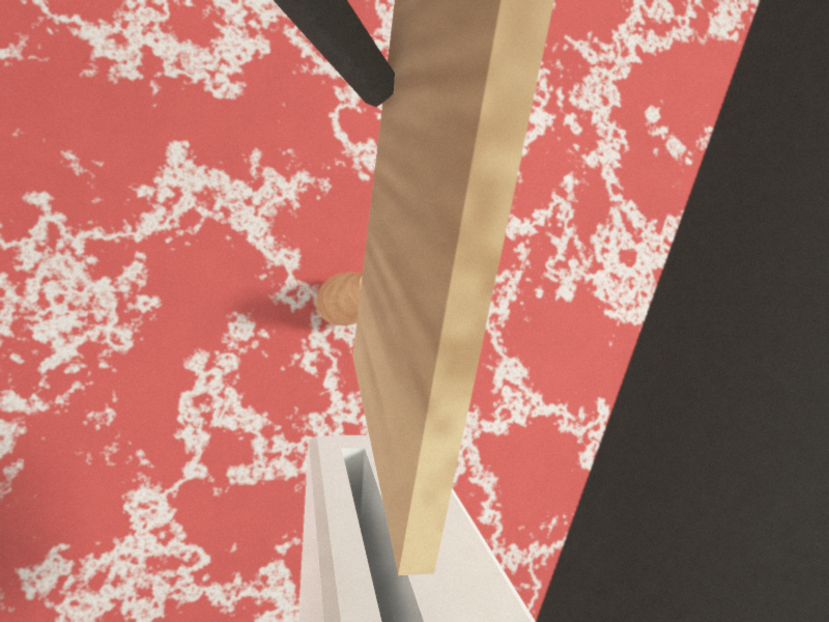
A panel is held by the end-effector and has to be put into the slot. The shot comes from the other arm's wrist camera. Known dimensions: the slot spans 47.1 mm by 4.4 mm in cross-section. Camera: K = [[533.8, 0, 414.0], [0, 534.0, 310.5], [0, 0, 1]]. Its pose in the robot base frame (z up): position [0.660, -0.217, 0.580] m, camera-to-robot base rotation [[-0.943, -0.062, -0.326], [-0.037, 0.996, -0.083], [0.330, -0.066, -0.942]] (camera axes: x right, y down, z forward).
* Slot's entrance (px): [371, 512]
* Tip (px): [381, 434]
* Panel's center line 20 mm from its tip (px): [402, 294]
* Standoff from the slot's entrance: 13.8 mm
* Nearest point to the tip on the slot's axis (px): [378, 421]
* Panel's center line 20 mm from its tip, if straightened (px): [392, 286]
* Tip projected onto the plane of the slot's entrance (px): [374, 531]
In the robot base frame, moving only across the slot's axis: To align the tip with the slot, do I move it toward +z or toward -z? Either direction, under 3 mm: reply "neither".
-z
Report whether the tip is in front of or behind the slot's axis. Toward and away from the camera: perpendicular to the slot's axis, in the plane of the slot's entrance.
In front
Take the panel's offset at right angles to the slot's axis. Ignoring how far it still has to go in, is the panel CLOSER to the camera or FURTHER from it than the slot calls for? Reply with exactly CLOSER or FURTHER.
CLOSER
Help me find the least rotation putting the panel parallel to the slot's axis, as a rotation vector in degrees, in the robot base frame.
[13, 0, 0]
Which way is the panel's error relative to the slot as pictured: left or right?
Right
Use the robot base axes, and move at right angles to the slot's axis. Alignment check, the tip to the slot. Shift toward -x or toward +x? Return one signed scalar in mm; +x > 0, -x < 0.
-0.8
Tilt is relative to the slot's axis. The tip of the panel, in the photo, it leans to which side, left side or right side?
left
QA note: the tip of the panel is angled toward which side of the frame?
Left
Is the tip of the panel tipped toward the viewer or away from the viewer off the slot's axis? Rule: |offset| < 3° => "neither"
Away
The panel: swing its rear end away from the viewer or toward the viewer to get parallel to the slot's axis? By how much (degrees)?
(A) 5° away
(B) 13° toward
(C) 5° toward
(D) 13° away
D
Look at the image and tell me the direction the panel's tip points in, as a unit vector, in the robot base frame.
[-0.03, 0.90, -0.43]
